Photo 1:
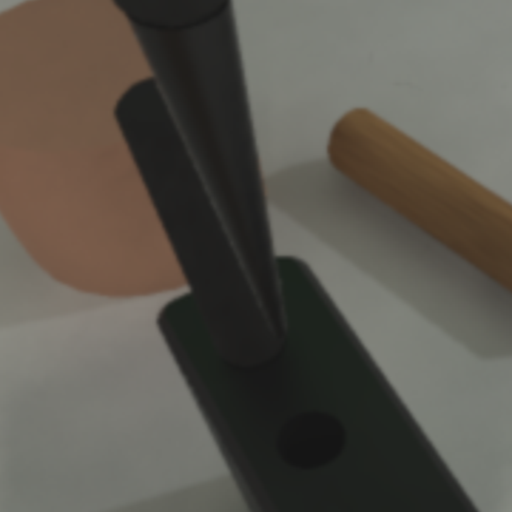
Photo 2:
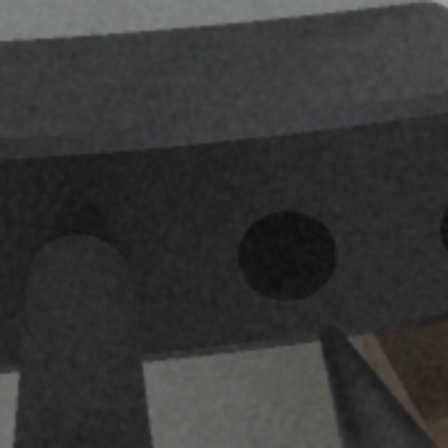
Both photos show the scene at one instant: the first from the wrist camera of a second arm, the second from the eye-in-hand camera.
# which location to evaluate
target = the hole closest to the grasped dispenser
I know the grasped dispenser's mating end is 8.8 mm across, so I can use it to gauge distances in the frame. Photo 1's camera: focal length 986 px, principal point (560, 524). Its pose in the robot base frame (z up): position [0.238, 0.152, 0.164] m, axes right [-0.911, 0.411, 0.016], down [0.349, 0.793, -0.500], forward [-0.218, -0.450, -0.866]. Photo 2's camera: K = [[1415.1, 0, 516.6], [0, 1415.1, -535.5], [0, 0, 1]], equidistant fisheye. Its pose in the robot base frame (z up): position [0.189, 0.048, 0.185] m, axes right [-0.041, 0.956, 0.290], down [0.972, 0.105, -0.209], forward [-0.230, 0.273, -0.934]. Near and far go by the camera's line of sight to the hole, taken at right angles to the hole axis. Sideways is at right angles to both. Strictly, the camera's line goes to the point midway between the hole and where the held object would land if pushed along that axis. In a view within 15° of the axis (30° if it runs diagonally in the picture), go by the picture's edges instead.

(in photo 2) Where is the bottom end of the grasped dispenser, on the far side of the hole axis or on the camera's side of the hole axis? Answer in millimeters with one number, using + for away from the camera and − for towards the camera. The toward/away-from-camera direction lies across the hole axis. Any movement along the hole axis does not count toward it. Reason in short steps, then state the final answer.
Photo 2: tip at (329, 333), hole at (287, 256)
Photo 1: tip at (280, 332), hole at (311, 439)
Let g be the gap along the axis, d the offset away from photo 2's camera, and s the offset to the right in photo 2
s ≈ 0.6 mm
In photo 2 it looks 7.3 mm out along the axis: 0.36 g + 0.93 d - 0.01 s = 7.3
In photo 1 it looks 13.0 mm out along the axis: 0.6 g - 0.33 d - 0.73 s = 13.0
Solving: g = 22.0 mm, d = -0.7 mm
So: -0.7
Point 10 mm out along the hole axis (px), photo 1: (295, 394)
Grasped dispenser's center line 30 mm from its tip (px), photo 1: (211, 109)
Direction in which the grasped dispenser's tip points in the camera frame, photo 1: [-0.03, 0.52, 0.86]
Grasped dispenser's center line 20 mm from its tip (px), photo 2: (376, 431)
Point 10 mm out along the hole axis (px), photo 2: (303, 292)
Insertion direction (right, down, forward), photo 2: [-0.29, 0.21, 0.93]
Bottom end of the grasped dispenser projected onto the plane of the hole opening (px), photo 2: (290, 249)
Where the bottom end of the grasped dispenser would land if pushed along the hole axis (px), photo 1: (317, 439)

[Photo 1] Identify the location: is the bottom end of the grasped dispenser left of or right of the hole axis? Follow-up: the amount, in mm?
Right, 0.8 mm

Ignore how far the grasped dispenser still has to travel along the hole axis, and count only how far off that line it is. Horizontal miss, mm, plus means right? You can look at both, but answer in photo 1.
0.8 mm

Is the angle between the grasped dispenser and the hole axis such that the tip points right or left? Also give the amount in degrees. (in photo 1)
Left, 1 degree
